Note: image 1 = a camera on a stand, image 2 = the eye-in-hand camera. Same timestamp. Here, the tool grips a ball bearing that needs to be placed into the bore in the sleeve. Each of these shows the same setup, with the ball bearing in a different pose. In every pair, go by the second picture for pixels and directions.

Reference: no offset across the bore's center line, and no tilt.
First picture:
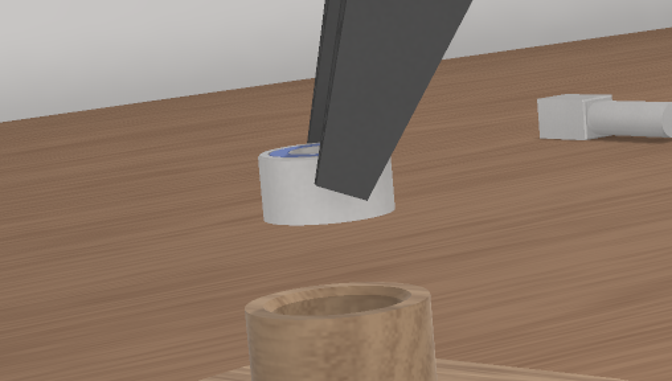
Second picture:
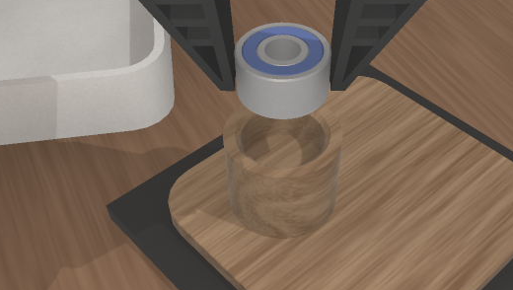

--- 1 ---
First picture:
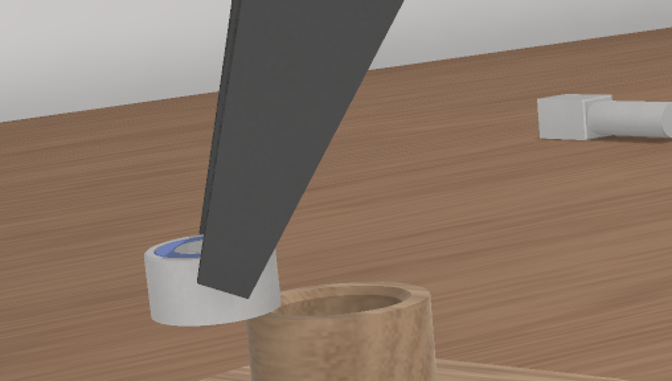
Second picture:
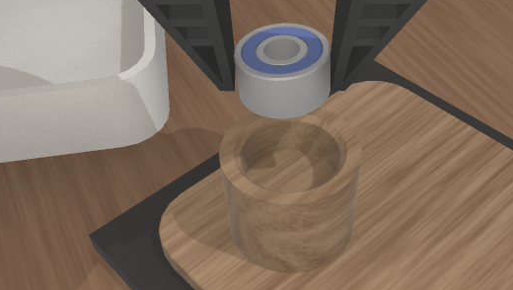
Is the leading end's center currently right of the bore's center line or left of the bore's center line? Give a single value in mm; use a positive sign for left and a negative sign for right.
0.7

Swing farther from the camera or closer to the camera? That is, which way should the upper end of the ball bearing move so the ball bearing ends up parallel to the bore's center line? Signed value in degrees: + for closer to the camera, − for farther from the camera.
1.1
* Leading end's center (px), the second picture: (284, 88)
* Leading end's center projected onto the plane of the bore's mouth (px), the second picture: (284, 90)

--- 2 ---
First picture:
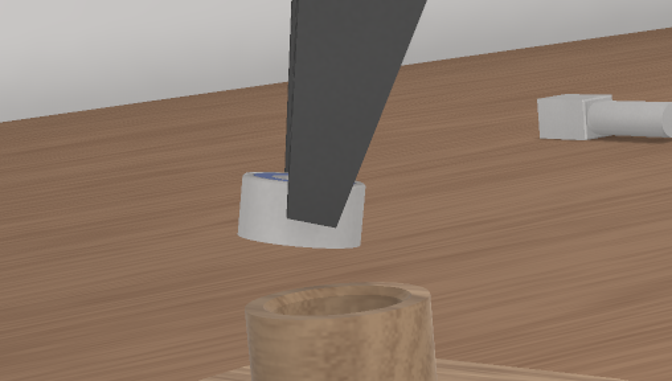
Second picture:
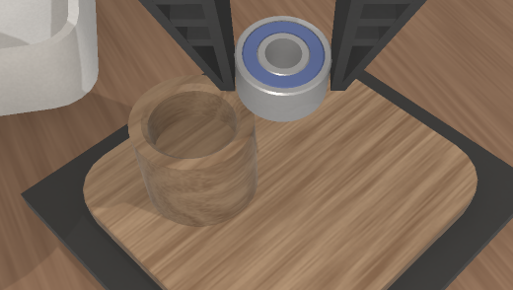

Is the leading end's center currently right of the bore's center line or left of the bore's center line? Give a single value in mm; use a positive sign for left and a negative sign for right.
-17.3

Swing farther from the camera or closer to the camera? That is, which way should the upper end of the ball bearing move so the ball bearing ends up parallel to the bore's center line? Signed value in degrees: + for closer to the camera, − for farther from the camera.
-10.3
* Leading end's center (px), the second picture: (281, 82)
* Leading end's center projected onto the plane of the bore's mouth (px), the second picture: (281, 104)

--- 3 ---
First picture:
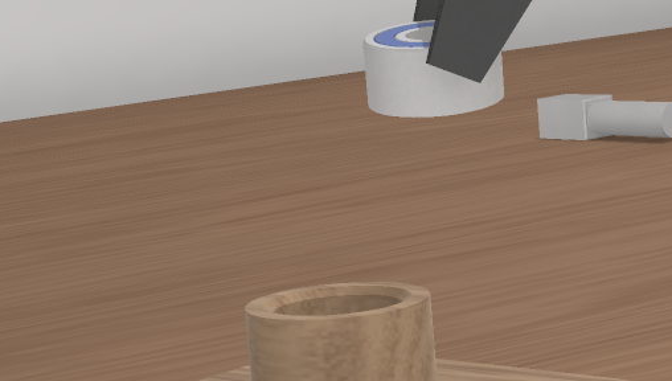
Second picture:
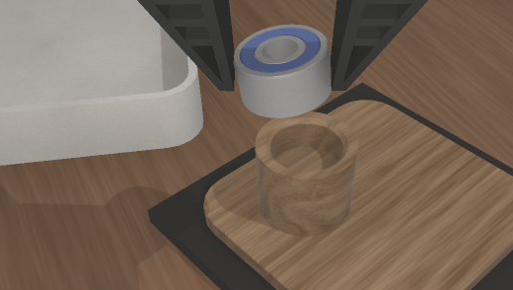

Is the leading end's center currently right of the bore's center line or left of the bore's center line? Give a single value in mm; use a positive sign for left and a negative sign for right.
4.3

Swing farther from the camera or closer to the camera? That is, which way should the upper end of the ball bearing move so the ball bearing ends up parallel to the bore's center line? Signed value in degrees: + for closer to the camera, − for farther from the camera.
0.4
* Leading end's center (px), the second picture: (286, 89)
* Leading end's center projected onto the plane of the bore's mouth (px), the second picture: (286, 186)

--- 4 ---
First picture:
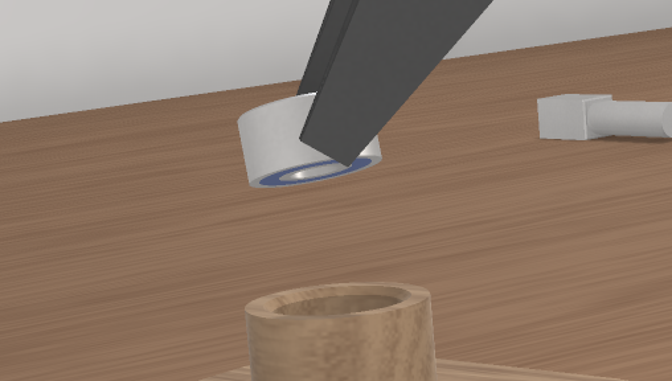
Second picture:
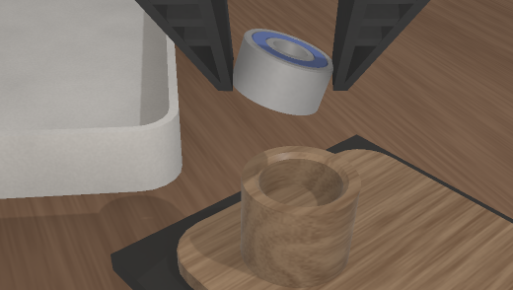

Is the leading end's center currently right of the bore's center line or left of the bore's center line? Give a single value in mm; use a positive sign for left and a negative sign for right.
6.2

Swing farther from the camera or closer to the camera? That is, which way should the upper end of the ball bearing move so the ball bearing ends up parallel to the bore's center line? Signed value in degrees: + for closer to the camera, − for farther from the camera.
6.0
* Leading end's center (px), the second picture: (275, 92)
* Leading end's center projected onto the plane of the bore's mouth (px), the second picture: (270, 171)

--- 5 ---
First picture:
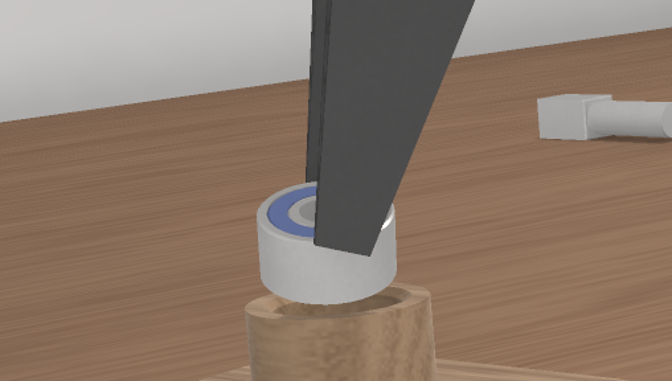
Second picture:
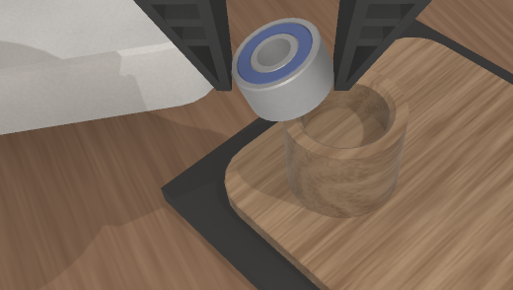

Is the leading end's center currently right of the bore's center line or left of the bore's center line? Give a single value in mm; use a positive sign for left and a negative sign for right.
9.9

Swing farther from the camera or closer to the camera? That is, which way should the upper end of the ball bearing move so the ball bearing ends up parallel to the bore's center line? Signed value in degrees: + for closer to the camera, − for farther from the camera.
-1.4
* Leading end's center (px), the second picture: (291, 85)
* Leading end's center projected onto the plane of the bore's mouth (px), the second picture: (292, 106)
